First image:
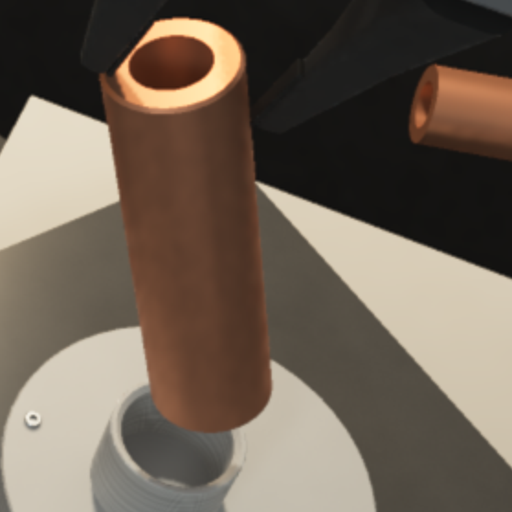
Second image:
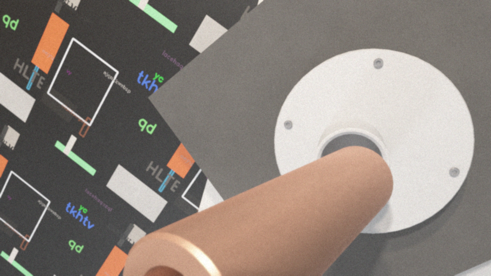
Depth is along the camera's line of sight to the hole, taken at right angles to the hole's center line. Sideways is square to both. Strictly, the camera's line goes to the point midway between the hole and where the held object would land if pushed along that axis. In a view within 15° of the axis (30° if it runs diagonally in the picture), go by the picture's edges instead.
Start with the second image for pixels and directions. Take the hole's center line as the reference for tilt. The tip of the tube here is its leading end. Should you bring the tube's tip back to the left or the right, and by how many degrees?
The left, 18°
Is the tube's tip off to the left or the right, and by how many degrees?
The right, 18°
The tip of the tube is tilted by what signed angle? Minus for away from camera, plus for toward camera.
-7°
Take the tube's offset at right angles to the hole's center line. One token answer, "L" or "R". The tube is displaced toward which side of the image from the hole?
R
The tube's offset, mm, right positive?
2 mm
